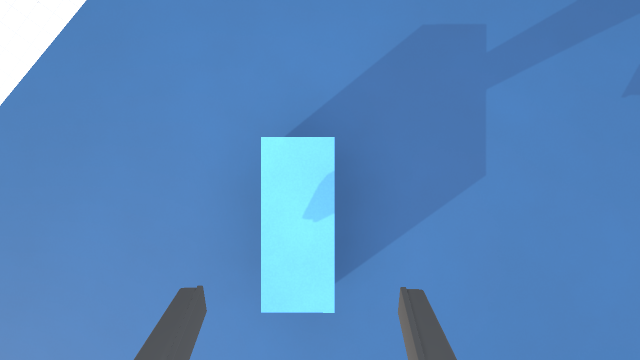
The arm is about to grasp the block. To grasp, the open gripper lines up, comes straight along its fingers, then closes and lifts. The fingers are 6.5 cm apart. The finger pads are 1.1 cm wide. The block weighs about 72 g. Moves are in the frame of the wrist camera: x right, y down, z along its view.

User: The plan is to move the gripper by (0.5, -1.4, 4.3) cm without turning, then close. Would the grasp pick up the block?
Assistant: Yes
